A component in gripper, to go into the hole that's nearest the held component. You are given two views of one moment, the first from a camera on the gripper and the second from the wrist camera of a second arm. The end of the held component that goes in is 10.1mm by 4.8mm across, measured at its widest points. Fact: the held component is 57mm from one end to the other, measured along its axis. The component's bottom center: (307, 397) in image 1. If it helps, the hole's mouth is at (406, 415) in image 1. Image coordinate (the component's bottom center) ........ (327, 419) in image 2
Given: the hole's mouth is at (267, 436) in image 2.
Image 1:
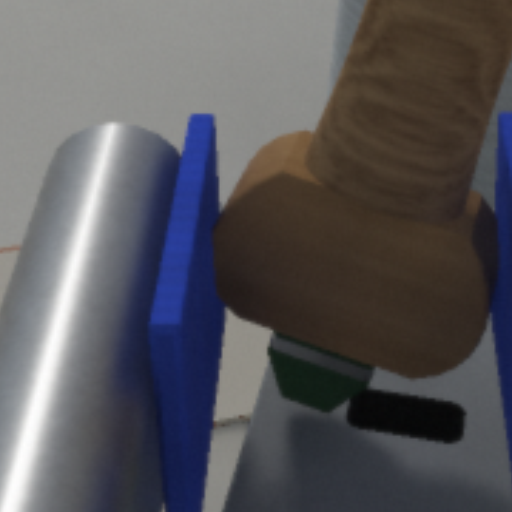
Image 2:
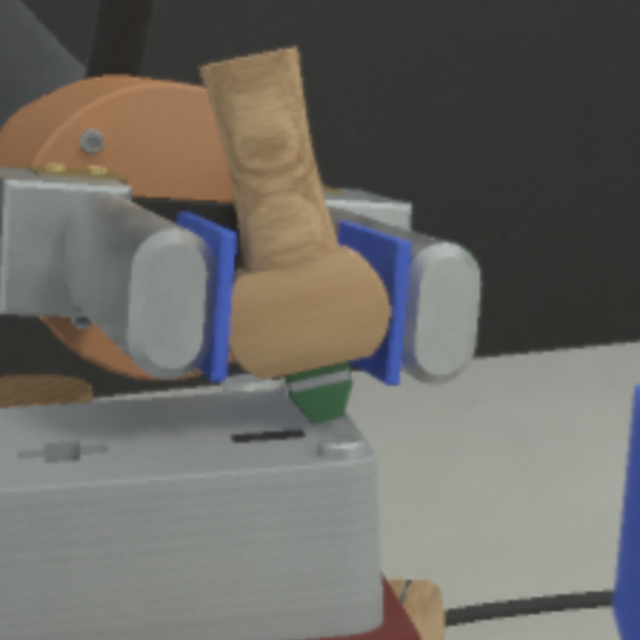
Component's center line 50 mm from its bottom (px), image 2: (258, 103)
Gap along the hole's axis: 0.0016 m
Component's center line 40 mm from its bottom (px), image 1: (434, 43)
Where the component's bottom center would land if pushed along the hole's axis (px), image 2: (327, 429)
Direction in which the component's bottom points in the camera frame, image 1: [-0.32, 0.83, 0.45]

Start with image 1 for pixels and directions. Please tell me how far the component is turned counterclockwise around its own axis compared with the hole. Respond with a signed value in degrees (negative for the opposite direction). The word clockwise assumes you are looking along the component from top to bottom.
-4

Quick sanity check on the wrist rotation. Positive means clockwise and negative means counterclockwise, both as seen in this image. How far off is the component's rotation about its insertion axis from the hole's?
4°
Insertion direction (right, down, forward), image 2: [0.03, 0.98, 0.18]

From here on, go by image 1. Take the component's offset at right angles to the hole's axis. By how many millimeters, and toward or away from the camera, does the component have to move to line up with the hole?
1.3 mm away from the camera.

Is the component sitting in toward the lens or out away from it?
in

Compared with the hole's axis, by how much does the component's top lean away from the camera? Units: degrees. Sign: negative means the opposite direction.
0
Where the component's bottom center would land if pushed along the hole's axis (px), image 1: (305, 410)

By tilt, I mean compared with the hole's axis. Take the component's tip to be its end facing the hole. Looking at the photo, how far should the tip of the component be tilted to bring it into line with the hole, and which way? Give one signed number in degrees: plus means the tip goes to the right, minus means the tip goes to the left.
10°
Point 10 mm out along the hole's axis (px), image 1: (420, 333)
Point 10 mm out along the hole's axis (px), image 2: (264, 372)

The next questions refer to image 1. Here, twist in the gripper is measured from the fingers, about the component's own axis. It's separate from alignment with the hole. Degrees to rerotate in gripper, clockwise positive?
-12°
